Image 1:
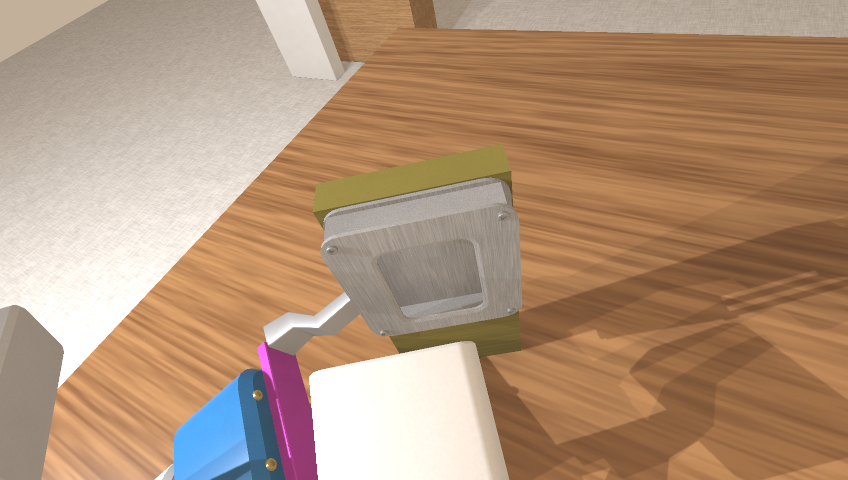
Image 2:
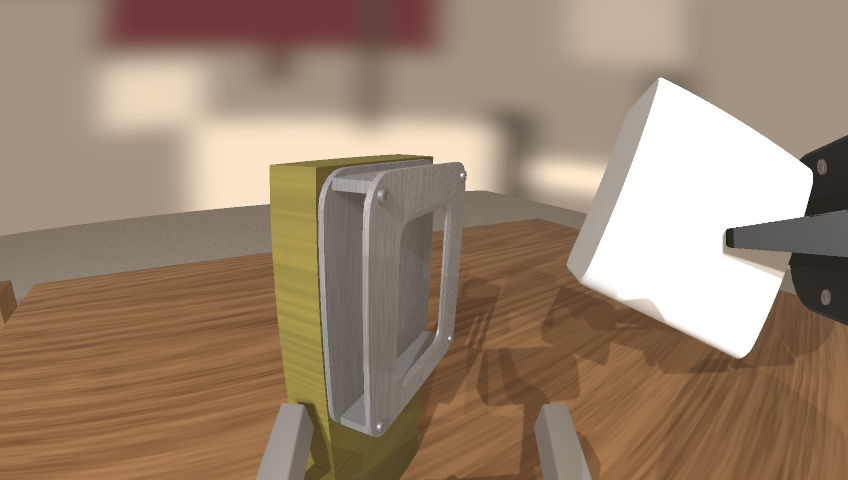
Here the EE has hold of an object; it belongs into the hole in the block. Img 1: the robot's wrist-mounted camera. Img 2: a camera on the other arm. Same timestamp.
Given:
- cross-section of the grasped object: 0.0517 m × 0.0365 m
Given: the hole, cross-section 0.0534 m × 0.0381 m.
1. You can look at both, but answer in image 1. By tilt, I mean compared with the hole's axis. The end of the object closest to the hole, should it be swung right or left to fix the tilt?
It should be swung right.
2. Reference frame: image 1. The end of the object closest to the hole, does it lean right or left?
It leans left.
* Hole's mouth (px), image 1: [435, 285]
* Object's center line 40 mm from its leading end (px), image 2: [732, 245]
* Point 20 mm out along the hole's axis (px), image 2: [484, 305]
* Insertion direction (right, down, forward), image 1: [-0.08, -0.77, 0.64]
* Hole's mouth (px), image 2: [425, 293]
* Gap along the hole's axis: 52 mm
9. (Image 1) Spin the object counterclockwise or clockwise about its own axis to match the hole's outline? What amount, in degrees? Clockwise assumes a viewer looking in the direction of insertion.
Counterclockwise, 12°
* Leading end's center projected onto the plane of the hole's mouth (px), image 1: [389, 223]
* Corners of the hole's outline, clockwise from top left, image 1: [373, 257], [472, 238], [485, 308], [406, 322]
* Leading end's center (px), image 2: [610, 181]
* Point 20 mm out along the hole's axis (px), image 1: [440, 328]
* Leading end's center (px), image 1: [395, 369]
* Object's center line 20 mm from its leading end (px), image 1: [409, 452]
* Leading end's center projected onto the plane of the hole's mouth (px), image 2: [422, 161]
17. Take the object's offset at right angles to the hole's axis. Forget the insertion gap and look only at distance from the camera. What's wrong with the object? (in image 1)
Too close to the camera.
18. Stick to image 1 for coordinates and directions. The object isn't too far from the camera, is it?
No, it isn't.
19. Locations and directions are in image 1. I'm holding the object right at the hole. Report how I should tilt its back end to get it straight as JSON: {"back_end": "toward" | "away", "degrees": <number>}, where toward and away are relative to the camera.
{"back_end": "toward", "degrees": 16}
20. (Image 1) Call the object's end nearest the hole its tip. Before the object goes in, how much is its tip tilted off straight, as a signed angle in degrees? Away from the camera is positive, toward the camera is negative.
-16°
